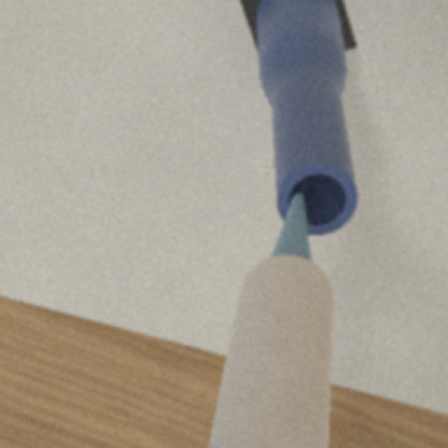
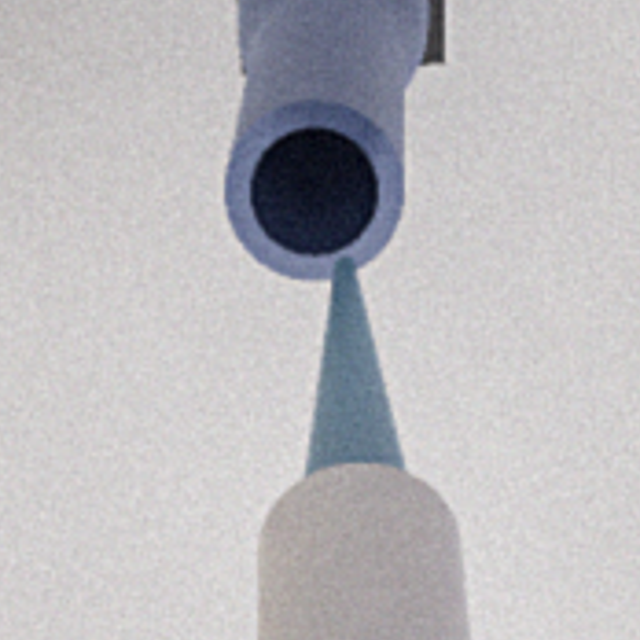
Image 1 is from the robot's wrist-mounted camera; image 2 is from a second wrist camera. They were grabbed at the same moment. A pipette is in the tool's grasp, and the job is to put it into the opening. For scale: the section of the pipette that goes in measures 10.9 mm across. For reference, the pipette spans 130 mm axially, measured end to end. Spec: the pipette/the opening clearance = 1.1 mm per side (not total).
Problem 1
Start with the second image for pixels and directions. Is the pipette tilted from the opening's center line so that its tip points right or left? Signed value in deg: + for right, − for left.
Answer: -3

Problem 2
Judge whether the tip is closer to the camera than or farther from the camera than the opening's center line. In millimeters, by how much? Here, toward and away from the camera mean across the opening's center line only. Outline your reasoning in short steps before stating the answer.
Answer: The second image: tip at x=345, y=266, opening at x=314, y=192
The first image: tip at x=298, y=198, opening at x=317, y=200
Let g be the gap along the axis, d the offset away from the second image's camera, and s the offset to the right in the second image
s ≈ 3.7 mm
In the second image it looks 6.7 mm out along the axis: 0.27 g + 0.96 d - 0.02 s = 6.7
In the first image it looks -0.9 mm out along the axis: 0.48 g - 0.88 d + 0.06 s = -0.9
Solving: g = 7.0 mm, d = 5.1 mm
So: 5.1 mm farther

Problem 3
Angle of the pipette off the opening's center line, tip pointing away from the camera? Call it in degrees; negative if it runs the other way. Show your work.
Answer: If it were straight, the pipette would be seen about 17° from end-on
It's seen about 26° from end-on
Its rear end leans 26 - 17 = 9° farther from the camera, so its tip points closer to the camera
So: -9
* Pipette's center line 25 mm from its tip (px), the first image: x=293, y=242
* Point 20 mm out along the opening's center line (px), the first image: x=322, y=245
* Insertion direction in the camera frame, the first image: [0.03, -0.62, 0.78]
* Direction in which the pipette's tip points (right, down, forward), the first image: [0.12, -0.51, 0.85]
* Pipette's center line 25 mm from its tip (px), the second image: x=351, y=390
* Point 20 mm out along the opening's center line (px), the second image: x=307, y=252
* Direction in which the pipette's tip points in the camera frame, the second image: [0.01, -0.65, 0.76]
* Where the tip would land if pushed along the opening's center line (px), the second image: x=346, y=245
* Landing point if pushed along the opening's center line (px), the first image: x=297, y=183
